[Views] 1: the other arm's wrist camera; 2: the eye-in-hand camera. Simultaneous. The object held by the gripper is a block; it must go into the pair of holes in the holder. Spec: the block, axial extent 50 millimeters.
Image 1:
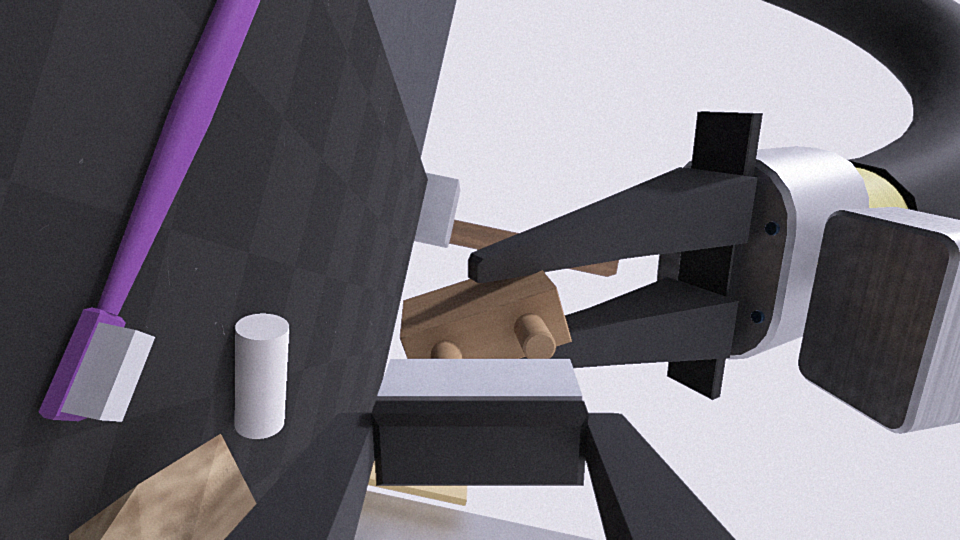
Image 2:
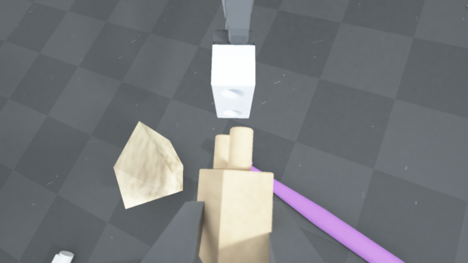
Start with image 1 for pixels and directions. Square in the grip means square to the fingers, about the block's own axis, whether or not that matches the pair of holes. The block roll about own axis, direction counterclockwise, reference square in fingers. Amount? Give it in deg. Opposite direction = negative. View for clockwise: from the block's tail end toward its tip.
-17
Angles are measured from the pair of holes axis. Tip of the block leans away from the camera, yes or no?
No
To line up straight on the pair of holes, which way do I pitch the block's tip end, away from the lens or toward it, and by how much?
Away from the lens, 3°
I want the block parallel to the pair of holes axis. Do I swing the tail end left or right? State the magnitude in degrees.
Right, 6°
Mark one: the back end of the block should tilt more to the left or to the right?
right
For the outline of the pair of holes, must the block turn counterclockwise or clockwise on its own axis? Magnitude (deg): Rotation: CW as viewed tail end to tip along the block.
Counterclockwise, 17°
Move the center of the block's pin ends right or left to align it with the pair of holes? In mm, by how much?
Left, 3.6 mm
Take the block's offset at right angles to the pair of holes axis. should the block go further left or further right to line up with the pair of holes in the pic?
further left
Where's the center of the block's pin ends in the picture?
(494, 362)
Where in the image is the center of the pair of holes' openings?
(480, 390)
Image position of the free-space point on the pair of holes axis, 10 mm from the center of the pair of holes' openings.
(480, 369)
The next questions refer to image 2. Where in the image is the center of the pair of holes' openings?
(233, 104)
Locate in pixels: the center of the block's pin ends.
(232, 132)
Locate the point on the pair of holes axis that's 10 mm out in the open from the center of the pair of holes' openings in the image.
(232, 126)
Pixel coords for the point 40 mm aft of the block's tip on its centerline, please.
(226, 235)
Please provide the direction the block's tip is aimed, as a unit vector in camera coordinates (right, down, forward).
[0.06, -0.99, 0.15]
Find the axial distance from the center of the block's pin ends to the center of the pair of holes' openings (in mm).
13.5 mm
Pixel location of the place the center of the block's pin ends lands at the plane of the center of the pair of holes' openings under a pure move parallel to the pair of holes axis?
(233, 101)
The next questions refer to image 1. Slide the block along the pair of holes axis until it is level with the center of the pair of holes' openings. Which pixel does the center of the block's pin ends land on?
(495, 390)
